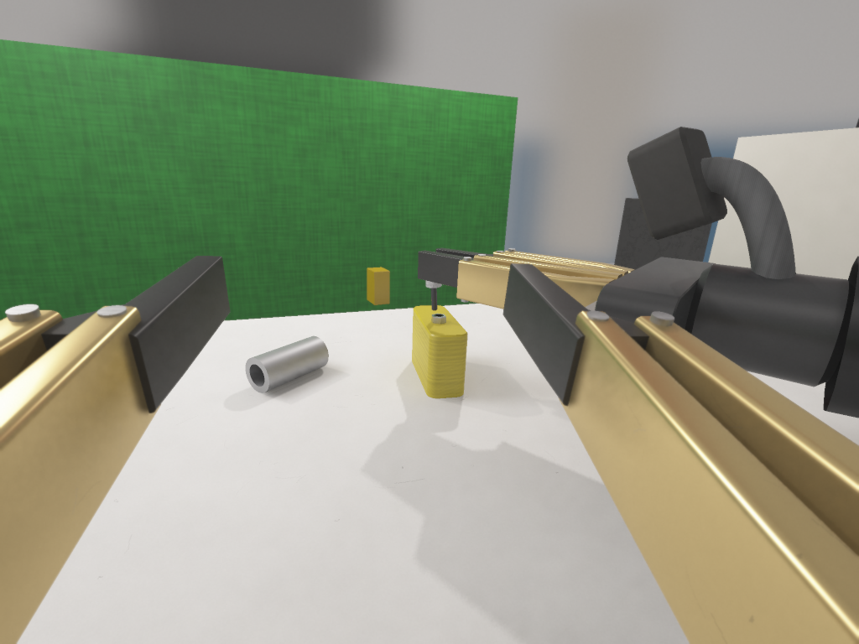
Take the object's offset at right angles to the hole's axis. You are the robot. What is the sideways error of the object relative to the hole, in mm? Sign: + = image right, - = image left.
-3.2 mm
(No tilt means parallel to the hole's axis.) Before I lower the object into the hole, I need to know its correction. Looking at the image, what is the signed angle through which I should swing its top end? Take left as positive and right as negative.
-4.1°
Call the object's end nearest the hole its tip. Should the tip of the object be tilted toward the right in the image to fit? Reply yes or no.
no
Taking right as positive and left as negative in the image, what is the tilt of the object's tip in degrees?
4.1°
